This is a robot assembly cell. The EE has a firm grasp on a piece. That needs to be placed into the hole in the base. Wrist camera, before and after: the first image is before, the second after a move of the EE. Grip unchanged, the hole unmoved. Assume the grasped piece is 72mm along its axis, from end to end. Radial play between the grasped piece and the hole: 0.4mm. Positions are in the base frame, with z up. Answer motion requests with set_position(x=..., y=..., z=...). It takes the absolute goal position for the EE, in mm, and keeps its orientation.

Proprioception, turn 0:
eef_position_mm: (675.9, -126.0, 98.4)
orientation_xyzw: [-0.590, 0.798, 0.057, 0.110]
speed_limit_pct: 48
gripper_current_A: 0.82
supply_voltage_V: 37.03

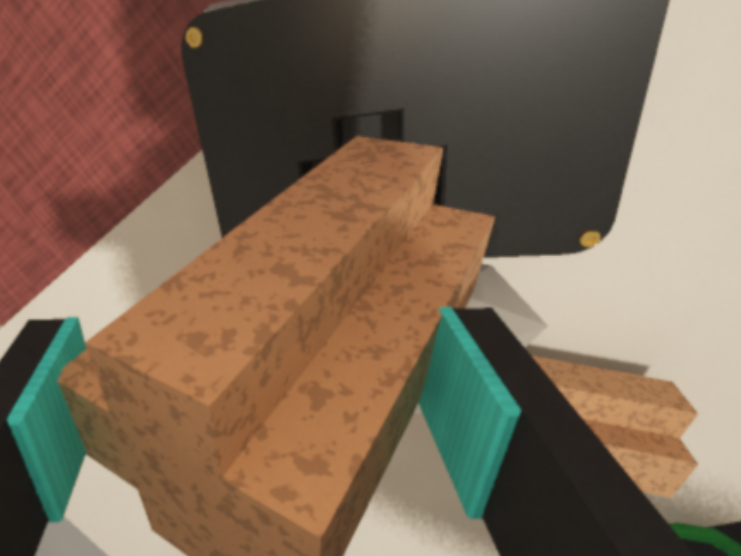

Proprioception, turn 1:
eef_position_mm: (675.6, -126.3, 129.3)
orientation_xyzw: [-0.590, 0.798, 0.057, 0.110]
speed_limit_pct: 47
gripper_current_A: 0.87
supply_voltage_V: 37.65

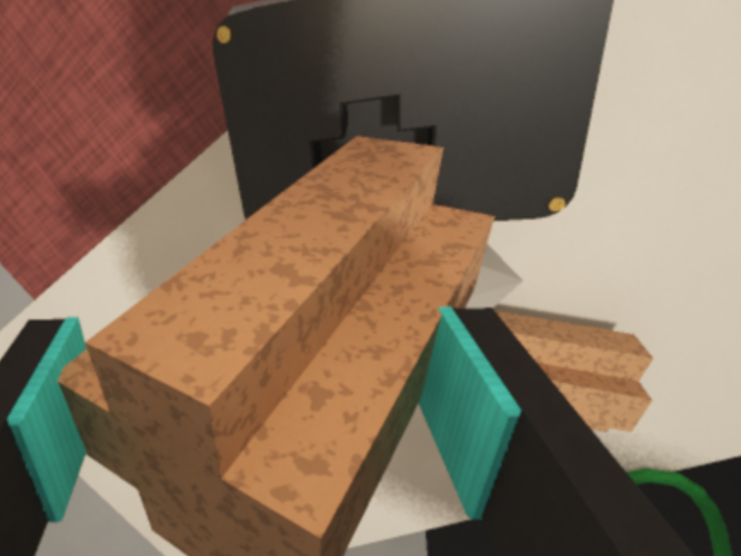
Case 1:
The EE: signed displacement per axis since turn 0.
(-0.3, -0.3, 30.9)

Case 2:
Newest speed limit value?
47%

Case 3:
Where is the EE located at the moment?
(675.6, -126.3, 129.3)
